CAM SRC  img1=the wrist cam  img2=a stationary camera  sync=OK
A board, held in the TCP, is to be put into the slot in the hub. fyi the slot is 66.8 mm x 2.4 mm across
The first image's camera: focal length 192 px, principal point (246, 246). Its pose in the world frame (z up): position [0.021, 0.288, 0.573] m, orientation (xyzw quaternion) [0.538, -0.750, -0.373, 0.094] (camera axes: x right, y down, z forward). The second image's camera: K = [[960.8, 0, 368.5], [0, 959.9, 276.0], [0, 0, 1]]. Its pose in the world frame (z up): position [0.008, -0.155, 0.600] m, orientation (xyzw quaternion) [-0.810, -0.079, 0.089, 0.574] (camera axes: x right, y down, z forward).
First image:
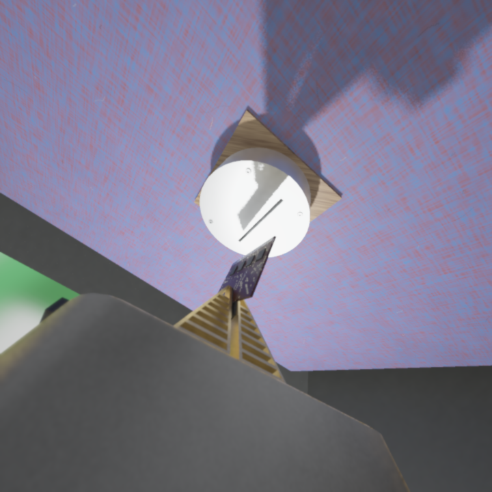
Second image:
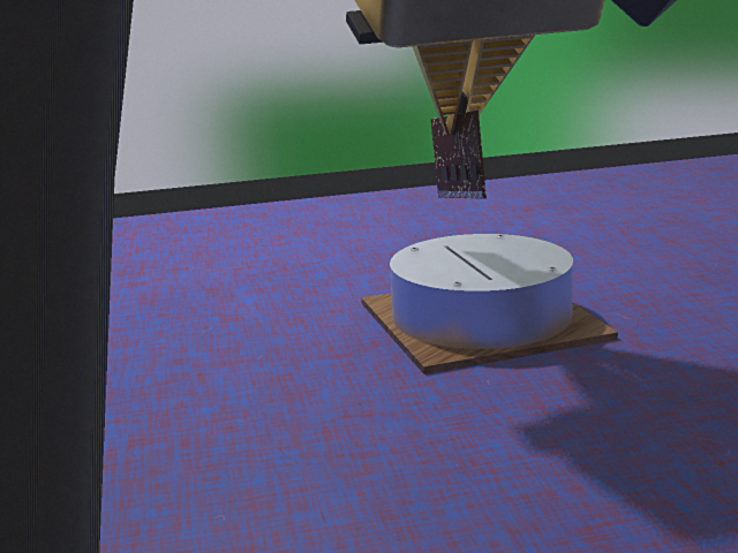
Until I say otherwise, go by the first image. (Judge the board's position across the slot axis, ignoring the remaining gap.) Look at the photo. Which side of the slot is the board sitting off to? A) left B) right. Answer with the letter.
B
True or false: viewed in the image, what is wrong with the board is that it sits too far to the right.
True
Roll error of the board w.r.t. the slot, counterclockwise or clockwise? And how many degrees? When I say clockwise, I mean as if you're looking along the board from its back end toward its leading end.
counterclockwise, 1°
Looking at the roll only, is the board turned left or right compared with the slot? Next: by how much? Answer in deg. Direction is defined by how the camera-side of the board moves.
left, 1°
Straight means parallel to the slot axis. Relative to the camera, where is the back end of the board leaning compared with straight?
Away from the camera
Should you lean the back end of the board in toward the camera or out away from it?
toward
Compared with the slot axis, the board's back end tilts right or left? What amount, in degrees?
left, 5°
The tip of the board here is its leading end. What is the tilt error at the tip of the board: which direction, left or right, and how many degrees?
Right, 5°
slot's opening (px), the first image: (257, 223)
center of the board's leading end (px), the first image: (251, 252)
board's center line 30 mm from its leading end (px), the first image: (236, 284)
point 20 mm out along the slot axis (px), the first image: (252, 236)
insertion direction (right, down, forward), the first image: [0.26, -0.66, 0.70]
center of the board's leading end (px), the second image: (461, 198)
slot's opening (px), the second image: (467, 261)
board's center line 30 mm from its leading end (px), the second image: (455, 143)
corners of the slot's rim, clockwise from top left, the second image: (444, 246), (448, 245), (493, 278), (489, 279)
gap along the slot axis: 37.4 mm
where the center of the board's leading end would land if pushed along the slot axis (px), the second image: (462, 262)
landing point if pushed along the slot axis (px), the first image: (260, 225)
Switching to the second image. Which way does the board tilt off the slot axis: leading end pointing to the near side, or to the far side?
near side
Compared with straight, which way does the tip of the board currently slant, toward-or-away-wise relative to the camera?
Toward the camera
